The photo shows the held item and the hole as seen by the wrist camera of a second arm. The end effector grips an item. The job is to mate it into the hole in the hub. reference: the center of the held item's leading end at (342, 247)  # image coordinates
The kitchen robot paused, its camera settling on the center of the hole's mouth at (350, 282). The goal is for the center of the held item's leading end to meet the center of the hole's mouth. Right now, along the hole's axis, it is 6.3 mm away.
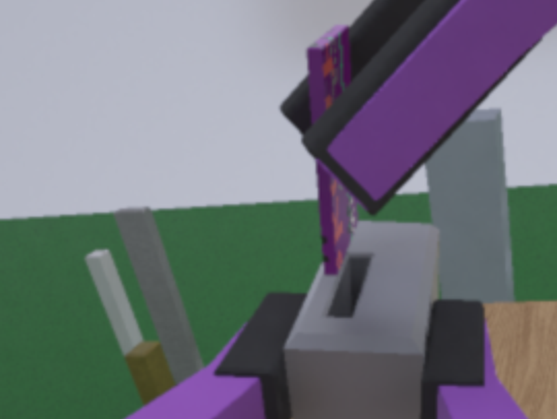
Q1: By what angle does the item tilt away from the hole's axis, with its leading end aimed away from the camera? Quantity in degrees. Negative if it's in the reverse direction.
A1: 0
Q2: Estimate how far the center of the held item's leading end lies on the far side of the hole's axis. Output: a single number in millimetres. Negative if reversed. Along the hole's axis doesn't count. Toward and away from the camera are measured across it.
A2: 0
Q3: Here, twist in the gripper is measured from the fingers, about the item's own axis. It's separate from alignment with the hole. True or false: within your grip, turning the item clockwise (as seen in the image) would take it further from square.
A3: True
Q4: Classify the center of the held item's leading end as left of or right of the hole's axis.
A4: Left
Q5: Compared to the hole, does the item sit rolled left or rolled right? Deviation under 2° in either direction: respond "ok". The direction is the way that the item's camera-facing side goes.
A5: ok
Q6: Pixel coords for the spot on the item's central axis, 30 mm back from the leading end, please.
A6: (330, 50)
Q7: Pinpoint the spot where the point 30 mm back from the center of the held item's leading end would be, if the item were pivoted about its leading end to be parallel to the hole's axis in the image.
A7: (329, 50)
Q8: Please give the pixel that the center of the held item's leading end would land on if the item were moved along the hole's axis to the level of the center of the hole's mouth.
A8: (344, 282)
